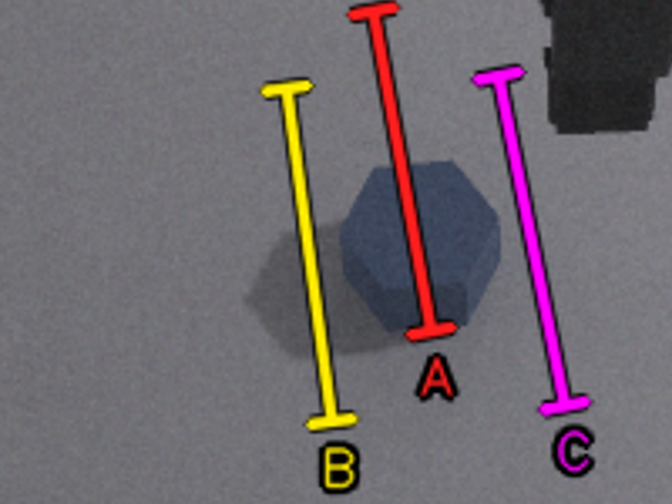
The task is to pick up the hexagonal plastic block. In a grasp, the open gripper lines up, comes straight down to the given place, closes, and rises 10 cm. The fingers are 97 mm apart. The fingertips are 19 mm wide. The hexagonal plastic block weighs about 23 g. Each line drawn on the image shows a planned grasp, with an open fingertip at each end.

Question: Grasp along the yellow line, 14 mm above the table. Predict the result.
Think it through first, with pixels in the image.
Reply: Open fingertips: [286, 88] and [332, 421]
Way in: clear.
The fingers overlap it by 10 mm from their tips.
They only catch its edge, so the first finger pushes it aside.
Answer: A finger catches its edge, and pushes it aside.
